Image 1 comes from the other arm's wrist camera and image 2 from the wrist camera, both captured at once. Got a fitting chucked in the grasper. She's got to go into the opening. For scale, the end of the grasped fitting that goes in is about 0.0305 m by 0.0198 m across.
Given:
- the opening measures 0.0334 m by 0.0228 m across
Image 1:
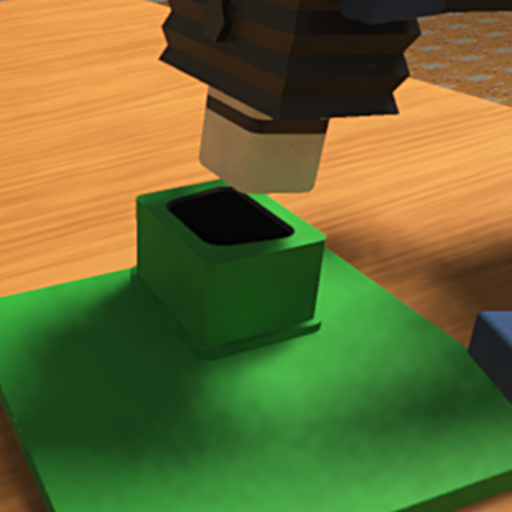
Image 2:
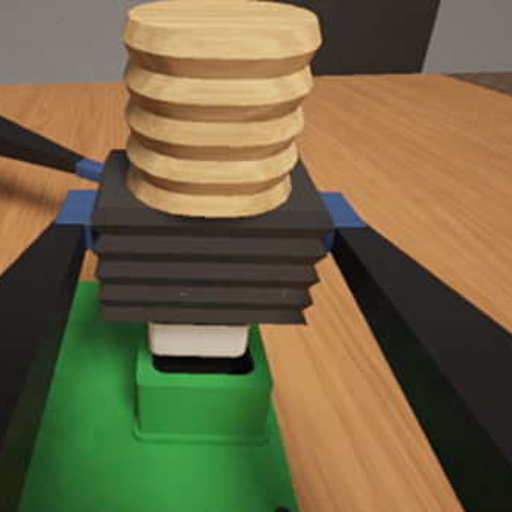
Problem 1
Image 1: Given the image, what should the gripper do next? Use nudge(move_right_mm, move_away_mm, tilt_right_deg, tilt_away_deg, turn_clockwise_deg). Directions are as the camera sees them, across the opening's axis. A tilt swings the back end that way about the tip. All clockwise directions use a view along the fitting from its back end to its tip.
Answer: nudge(-5.8, -0.2, -5, -4, 0)
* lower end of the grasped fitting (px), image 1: [250, 174]
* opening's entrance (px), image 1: [225, 215]
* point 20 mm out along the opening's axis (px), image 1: [229, 144]
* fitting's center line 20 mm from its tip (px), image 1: [264, 97]
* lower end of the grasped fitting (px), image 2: [195, 331]
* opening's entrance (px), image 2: [201, 345]
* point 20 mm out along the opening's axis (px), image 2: [204, 302]
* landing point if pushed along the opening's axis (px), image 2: [194, 356]
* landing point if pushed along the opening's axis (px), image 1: [247, 216]
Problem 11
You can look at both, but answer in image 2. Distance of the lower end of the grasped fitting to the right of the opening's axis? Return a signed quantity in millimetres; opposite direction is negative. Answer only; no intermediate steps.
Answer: -2.4
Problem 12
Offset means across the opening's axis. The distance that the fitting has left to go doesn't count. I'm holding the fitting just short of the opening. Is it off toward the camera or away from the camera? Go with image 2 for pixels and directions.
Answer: It's off toward the camera.
